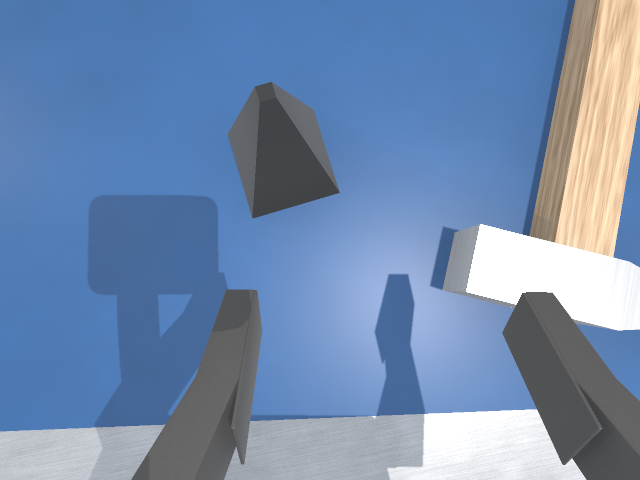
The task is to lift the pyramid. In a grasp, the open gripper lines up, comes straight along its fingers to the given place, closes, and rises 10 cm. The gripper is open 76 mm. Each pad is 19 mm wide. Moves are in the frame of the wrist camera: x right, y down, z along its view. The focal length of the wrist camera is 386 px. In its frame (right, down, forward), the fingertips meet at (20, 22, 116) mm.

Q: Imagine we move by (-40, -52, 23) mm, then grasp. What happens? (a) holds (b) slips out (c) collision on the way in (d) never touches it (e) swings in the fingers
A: d

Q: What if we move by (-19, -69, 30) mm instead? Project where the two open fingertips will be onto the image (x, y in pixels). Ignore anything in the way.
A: (221, 114) and (421, 118)

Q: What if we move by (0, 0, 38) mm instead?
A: (274, 293) and (464, 295)

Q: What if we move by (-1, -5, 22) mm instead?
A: (268, 286) and (479, 288)

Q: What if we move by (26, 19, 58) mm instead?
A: (337, 329) and (505, 330)

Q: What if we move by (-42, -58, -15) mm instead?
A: (89, 99) and (380, 104)

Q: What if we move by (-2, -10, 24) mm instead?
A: (263, 270) and (472, 272)

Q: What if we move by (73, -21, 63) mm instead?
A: (439, 240) and (601, 242)

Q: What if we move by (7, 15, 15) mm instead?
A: (287, 347) and (510, 348)
